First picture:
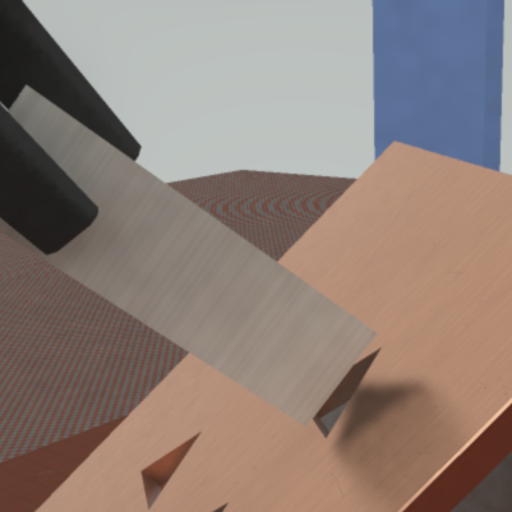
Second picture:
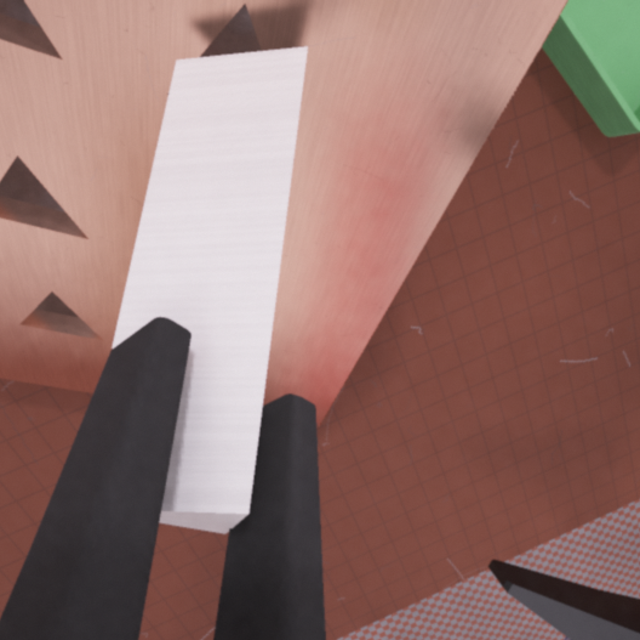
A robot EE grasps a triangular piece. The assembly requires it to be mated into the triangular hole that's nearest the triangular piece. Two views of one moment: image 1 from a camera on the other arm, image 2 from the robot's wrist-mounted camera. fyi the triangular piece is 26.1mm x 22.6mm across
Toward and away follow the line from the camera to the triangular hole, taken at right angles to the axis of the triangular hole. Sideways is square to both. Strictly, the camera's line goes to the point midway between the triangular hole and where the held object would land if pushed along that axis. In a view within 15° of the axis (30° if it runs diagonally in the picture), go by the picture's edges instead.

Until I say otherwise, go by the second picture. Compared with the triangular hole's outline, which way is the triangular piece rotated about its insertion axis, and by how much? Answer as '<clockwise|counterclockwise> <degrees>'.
clockwise 32
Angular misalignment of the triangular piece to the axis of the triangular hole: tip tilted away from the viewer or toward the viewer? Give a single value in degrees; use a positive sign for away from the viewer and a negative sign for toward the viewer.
-9
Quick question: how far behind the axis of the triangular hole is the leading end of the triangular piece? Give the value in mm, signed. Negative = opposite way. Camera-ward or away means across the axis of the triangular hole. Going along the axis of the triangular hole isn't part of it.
-4
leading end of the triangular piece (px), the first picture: (333,369)
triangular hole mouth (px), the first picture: (335,394)
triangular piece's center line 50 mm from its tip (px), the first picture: (149,245)
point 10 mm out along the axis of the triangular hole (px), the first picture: (306,367)
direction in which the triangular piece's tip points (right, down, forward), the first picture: [0.78, 0.51, 0.36]
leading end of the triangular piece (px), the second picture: (255,89)
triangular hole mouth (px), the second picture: (235,82)
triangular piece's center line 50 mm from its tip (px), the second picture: (220,307)
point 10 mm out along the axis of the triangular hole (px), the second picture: (229,112)
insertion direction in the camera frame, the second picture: [0.00, -0.90, 0.44]
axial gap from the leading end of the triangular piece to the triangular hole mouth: 7 mm
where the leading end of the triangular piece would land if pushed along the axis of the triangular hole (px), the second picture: (258,70)
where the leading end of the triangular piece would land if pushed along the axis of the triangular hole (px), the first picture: (352,387)
